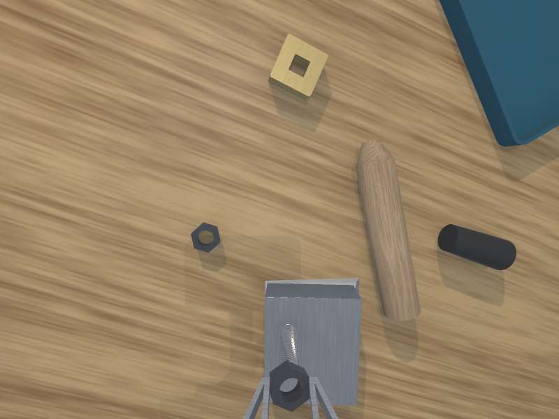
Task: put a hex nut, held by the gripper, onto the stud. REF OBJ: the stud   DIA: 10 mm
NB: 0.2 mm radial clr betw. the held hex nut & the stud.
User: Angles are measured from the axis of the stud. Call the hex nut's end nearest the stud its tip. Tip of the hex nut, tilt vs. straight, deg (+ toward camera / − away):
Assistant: -8°
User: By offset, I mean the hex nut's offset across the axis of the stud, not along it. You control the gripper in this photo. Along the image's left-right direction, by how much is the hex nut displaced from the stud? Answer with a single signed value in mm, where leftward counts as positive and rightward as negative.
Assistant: +1.0 mm
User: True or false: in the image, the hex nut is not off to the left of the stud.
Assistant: False
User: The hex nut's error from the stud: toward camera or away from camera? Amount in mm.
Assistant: Toward camera, 2.2 mm.
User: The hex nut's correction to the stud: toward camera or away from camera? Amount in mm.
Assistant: Away from camera, 2.2 mm.
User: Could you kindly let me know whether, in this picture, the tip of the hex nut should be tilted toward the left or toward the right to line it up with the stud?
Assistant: The tip should be tilted toward the right.
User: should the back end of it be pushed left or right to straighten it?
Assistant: left
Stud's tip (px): (289, 370)
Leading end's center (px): (286, 380)
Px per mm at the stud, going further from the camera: 1.9
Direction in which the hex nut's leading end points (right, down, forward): [-0.19, 0.01, 0.98]
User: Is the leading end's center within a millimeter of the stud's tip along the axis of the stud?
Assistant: No
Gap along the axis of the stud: 10.2 mm
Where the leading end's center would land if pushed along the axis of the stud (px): (286, 366)
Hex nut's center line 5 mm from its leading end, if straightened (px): (286, 387)
